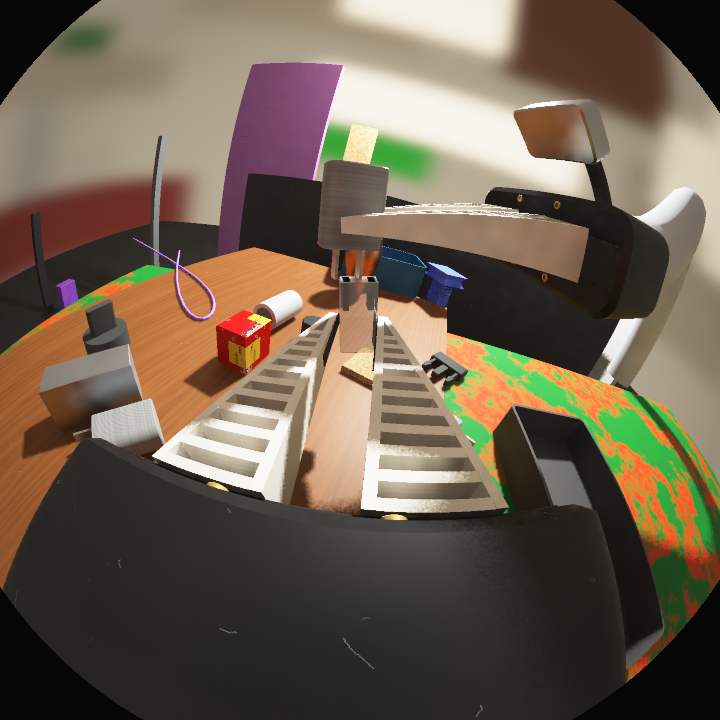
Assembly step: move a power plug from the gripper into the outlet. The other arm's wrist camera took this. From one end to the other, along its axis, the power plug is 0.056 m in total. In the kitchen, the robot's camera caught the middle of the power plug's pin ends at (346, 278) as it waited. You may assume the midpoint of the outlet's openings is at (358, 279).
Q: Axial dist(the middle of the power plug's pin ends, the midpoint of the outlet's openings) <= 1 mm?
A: yes

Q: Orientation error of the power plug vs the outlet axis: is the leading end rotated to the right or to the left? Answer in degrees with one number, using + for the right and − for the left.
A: -4

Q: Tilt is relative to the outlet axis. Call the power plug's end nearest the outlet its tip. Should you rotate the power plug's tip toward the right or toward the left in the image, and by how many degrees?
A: Toward the right, 4°

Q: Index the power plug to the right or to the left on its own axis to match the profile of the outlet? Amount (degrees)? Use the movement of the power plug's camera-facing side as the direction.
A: 15 degrees left

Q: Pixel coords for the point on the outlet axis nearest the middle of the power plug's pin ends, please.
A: (358, 277)

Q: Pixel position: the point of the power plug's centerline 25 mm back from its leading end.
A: (350, 228)

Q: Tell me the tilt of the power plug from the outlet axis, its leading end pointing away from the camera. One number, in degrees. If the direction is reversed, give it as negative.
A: -2

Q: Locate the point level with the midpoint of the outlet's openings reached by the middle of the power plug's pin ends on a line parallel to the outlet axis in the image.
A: (346, 279)

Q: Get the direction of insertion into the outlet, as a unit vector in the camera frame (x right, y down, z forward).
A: [-0.03, 0.85, 0.52]

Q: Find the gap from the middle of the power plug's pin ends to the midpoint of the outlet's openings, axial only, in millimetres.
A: 1

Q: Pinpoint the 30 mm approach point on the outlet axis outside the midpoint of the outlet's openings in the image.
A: (360, 219)

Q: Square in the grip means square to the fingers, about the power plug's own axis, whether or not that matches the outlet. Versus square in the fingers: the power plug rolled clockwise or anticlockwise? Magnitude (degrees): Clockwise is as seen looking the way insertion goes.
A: 15 degrees anticlockwise

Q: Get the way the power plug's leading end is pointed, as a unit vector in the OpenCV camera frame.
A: [-0.10, 0.86, 0.50]

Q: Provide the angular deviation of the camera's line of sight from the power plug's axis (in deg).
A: 74
